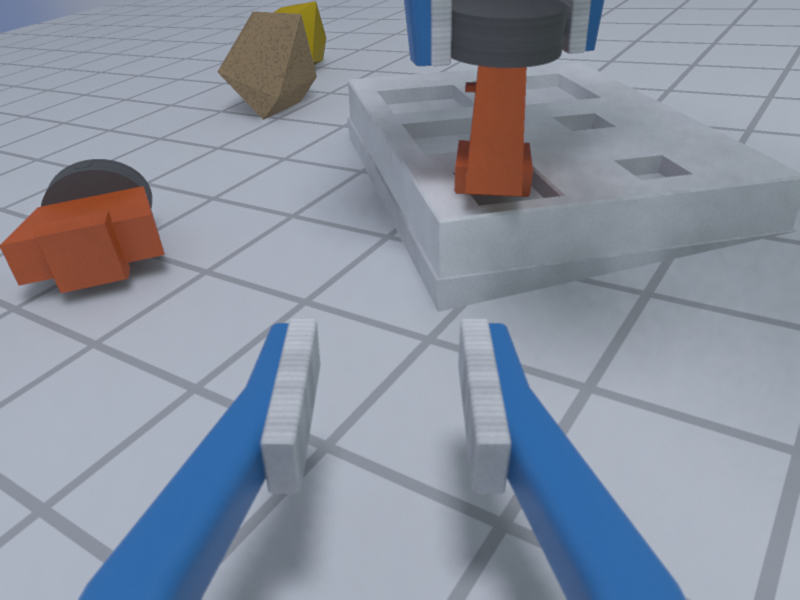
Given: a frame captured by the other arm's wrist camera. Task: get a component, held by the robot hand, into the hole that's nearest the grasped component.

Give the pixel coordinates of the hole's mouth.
(506, 183)
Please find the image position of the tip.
(491, 181)
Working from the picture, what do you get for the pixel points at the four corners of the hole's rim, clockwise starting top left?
(455, 173), (529, 165), (562, 194), (480, 204)
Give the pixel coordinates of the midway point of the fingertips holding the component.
(503, 54)
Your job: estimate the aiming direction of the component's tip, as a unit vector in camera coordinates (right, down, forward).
[0.00, 0.84, 0.54]
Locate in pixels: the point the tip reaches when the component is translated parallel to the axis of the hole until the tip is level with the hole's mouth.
(491, 182)
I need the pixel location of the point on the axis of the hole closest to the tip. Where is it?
(506, 182)
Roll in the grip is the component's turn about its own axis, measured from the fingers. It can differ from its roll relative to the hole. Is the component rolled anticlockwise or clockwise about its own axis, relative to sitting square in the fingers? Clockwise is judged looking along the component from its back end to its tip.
clockwise
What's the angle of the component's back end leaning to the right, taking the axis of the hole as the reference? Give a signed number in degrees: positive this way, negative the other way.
1
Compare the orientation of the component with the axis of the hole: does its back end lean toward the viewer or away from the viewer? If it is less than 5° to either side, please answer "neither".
neither
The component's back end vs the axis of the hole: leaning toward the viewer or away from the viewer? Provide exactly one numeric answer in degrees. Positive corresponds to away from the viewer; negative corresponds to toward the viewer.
-1
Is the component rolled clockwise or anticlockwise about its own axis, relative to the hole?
clockwise
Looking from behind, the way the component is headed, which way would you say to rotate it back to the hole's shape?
Counterclockwise.
